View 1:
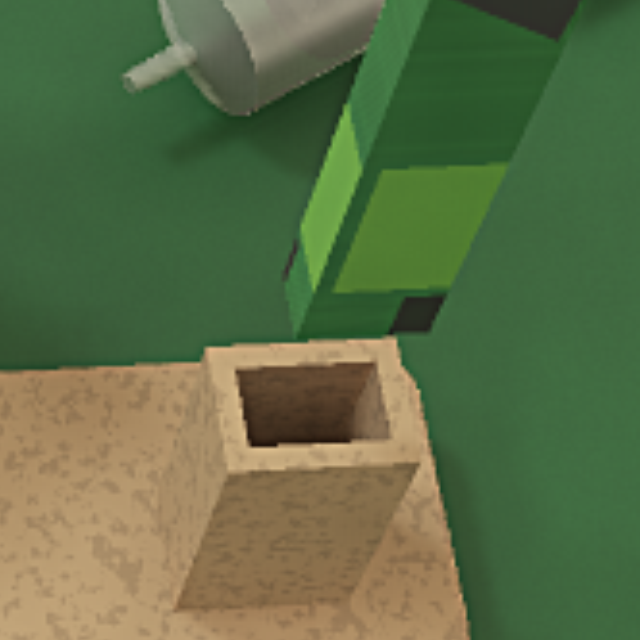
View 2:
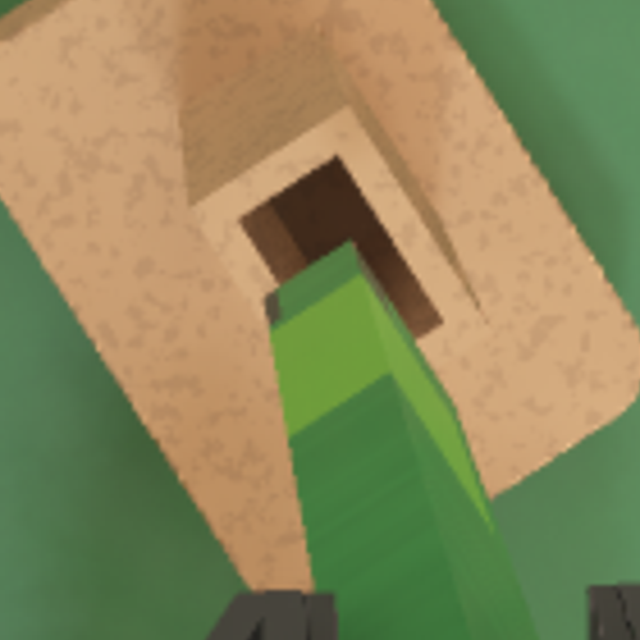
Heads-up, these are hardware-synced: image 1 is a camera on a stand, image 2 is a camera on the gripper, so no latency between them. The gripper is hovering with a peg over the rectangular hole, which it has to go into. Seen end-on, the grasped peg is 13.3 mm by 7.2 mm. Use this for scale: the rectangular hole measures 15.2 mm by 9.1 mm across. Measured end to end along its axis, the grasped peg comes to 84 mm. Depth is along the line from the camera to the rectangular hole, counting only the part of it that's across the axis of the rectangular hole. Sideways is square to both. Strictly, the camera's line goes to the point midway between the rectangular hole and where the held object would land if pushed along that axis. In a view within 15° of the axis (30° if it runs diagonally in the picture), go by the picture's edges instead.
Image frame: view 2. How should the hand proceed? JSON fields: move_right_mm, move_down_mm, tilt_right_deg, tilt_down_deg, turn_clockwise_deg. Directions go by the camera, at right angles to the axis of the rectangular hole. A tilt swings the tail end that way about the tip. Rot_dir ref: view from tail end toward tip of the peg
{"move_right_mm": 0.4, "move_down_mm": -0.1, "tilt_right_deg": 0, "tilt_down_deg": 0, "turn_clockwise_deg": 0}
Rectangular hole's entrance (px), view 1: (313, 404)
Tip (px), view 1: (355, 303)
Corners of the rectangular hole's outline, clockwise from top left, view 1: (234, 368), (376, 361), (392, 440), (248, 447)
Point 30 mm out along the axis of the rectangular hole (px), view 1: (369, 272)
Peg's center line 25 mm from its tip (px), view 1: (408, 179)
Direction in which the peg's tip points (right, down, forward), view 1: [-0.02, 0.56, 0.83]
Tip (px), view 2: (358, 350)
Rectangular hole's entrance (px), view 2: (340, 270)
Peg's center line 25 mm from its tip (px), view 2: (387, 457)
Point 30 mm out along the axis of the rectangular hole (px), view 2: (372, 376)
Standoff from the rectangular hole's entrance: 22.7 mm
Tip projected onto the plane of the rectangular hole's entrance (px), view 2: (335, 272)
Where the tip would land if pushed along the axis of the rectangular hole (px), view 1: (313, 400)
